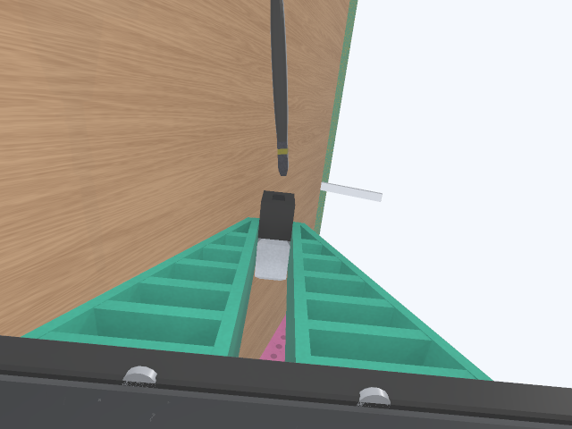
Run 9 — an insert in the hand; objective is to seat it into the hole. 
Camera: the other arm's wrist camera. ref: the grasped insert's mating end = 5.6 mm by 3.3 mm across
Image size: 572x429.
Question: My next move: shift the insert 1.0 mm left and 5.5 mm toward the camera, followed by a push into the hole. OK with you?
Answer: Not yet. Swing the insert's rear end 8° right, pivoting on its tip. Turn it 3° counterclockwise, as seen from its rear end. Then make that move, and guide it straight in.
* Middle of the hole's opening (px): (278, 197)
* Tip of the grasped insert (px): (283, 175)
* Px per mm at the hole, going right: 2.9
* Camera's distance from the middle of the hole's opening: 11.2 cm
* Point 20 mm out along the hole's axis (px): (284, 138)
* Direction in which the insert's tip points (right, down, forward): [0.04, 0.94, 0.33]
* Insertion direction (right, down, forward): [-0.11, 0.93, 0.34]
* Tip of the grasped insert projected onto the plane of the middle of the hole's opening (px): (281, 193)
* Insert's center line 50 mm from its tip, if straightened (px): (301, 12)
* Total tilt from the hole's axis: 8°
